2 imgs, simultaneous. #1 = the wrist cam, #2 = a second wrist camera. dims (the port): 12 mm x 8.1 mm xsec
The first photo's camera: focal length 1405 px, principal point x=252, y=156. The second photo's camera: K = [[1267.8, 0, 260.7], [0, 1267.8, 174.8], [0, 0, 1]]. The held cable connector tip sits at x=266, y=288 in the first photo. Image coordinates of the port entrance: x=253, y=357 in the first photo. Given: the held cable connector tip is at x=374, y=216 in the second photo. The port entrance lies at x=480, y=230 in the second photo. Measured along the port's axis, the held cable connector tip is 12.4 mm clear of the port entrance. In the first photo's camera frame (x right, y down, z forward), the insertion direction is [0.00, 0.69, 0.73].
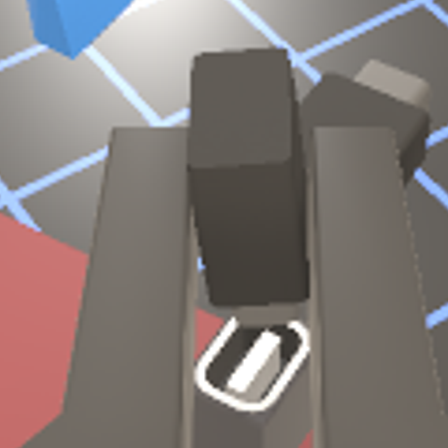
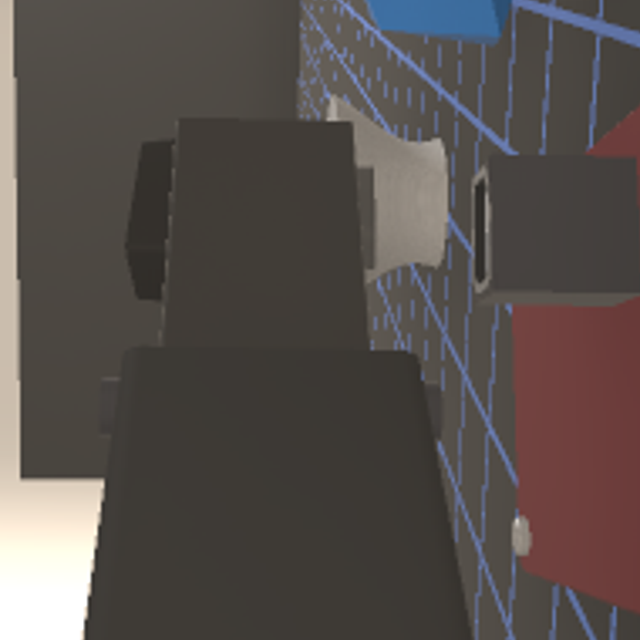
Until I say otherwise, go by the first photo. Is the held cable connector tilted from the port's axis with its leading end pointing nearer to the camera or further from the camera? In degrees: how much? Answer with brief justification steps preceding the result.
If it were straight, the held cable connector would be seen about 38° from end-on
It's seen about 41° from end-on
Its back end leans 41 - 38 = 3° further from the camera, so its leading end points nearer to the camera
Answer: Nearer, 3°
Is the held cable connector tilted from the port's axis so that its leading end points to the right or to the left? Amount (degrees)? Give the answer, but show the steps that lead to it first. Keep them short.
Leading end at x=266, y=288
20 mm back along its center line: x=247, y=159
If it were straight, that would be at x=268, y=166
The difference has a component of 20.7 px to the left
At about 9.87 px/mm, that's 20.7 / 9.87 = 2.1 mm
Its back end leans asin(2.1 / 20) = 6° that way, so its leading end points to the right
Answer: Right, 6°
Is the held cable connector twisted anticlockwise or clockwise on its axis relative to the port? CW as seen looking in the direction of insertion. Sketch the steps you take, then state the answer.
Across its leading end, its midline runs from x=233, y=290 to x=299, y=286
Matched to the port, that would run from x=238, y=277 to x=295, y=299
So it's rolled about 31° anticlockwise
Answer: Anticlockwise
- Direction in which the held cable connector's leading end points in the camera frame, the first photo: [0.10, 0.72, 0.69]
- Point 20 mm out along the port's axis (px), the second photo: x=308, y=227
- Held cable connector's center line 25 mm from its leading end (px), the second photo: x=160, y=219
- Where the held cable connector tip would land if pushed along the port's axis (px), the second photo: x=482, y=218
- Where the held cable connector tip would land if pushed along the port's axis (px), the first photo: x=266, y=353
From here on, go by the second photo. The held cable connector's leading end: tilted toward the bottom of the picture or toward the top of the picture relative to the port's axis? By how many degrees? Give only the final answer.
Up, 2°
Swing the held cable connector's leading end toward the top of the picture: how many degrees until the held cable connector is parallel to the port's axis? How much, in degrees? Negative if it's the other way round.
-2
